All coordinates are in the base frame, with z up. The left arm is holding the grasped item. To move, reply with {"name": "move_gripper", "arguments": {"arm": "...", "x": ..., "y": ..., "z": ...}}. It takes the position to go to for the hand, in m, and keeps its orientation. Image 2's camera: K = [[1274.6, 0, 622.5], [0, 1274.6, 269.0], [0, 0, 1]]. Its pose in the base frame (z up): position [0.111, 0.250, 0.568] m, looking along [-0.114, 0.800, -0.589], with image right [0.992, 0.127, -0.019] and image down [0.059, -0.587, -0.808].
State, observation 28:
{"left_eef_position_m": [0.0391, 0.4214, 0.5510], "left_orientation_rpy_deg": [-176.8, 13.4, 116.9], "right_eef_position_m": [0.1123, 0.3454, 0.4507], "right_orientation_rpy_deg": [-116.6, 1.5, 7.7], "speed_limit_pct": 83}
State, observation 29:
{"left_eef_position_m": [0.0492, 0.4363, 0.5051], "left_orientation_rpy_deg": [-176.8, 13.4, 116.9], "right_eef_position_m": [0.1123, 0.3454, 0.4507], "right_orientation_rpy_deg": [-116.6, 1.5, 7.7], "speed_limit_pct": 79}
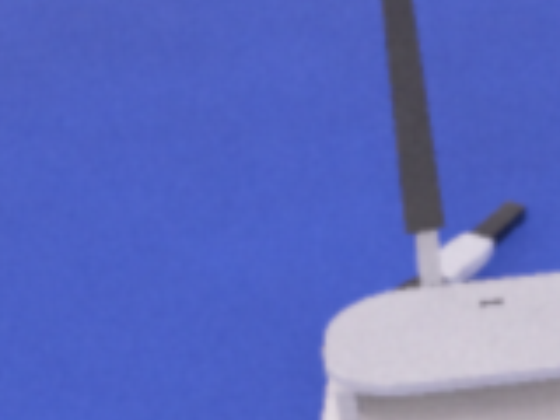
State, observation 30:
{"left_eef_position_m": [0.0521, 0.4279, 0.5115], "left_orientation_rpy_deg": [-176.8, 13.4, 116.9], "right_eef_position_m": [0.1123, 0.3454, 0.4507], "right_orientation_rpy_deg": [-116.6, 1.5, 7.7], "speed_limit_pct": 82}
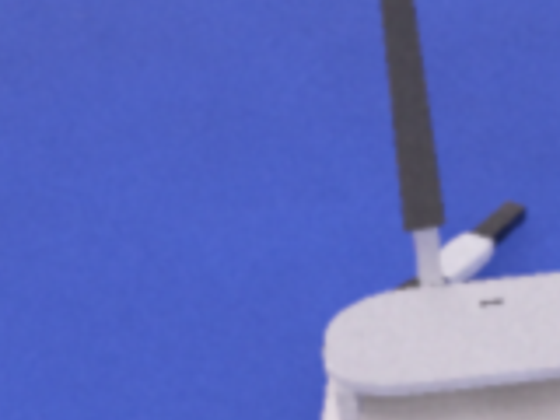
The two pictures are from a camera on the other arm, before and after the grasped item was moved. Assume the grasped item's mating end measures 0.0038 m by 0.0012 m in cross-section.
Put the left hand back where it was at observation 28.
{"name": "move_gripper", "arguments": {"arm": "left", "x": 0.0391, "y": 0.4214, "z": 0.5510}}

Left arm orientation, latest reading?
[-176.8, 13.4, 116.9]

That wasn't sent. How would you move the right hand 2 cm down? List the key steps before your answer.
Now at [0.1123, 0.3454, 0.4507]
Move by [0.0000, 0.0000, -0.0200]
x: 0.1123 + 0.0000 = 0.1123
y: 0.3454 + 0.0000 = 0.3454
z: 0.4507 - 0.0200 = 0.4307
=> {"name": "move_gripper", "arguments": {"arm": "right", "x": 0.1123, "y": 0.3454, "z": 0.4307}}
